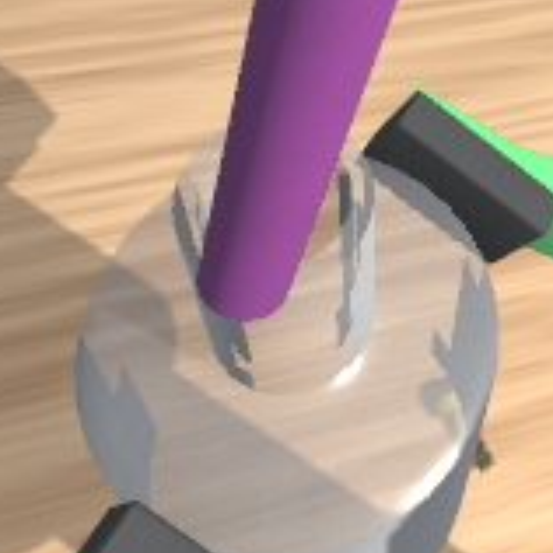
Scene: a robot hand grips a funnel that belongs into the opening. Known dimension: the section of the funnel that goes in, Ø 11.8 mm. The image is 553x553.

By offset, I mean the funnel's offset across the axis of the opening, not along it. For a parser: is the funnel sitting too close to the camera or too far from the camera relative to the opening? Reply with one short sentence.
It is too close to the camera.
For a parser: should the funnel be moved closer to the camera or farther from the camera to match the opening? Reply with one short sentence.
It should be moved farther from the camera.
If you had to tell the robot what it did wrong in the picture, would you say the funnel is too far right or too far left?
I'd say it's too far left.
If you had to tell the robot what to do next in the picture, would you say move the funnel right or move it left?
I'd say move it right.
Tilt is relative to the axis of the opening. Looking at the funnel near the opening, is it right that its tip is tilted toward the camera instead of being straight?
Yes
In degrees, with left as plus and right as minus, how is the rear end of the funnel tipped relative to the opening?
-17°
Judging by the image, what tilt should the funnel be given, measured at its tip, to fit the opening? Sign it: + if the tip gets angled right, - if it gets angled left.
17°
